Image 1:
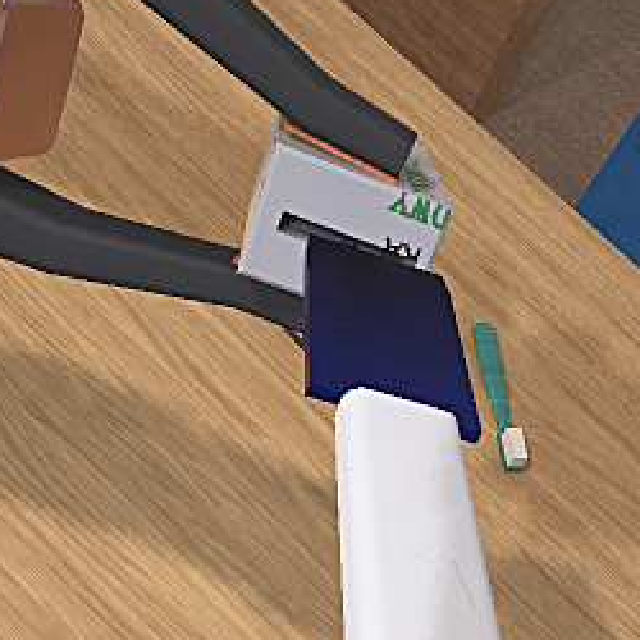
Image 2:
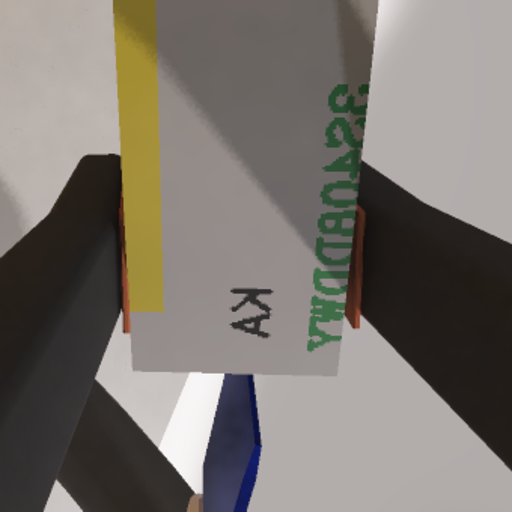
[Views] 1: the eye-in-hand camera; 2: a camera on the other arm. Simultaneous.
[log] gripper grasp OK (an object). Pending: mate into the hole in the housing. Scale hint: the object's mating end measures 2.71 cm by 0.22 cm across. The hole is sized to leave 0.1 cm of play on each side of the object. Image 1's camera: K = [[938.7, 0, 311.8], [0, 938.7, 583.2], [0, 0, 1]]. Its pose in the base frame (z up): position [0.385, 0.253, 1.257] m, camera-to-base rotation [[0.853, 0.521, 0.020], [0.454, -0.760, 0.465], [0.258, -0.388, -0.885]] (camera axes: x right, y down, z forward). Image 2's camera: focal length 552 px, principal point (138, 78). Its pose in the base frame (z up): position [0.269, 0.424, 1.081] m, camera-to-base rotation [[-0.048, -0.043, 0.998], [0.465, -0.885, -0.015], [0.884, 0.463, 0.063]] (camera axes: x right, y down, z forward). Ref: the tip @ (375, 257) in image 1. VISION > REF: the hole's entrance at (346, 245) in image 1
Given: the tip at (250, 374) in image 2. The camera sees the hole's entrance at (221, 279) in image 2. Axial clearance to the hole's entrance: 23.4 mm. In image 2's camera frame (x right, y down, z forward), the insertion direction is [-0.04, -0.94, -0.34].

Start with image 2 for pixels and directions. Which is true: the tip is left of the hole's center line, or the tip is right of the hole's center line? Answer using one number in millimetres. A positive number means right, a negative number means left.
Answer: 5.5
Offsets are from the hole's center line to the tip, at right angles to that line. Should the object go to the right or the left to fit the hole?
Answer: It should go to the left.
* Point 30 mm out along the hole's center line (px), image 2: (219, 412)
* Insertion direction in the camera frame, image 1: [0.00, -0.59, 0.81]
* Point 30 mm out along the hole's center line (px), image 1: (352, 294)
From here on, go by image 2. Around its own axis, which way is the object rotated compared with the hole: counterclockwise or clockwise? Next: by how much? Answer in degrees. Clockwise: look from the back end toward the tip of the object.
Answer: Counterclockwise, 1°
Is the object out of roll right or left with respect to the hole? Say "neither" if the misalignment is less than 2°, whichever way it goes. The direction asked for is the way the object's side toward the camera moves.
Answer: neither
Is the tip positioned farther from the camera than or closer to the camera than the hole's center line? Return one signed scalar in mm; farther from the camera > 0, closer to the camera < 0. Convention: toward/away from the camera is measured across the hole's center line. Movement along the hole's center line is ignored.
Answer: 3.3
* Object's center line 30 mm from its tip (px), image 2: (223, 476)
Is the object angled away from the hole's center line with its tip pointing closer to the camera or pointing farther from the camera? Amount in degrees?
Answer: Closer, 2°
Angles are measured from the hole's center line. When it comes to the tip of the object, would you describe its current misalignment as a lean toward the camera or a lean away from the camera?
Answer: Toward
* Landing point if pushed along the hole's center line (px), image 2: (254, 269)
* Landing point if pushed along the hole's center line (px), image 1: (368, 222)
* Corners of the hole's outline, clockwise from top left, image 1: (283, 210), (415, 259), (407, 278), (276, 230)
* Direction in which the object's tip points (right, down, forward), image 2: [0.11, -0.91, -0.40]
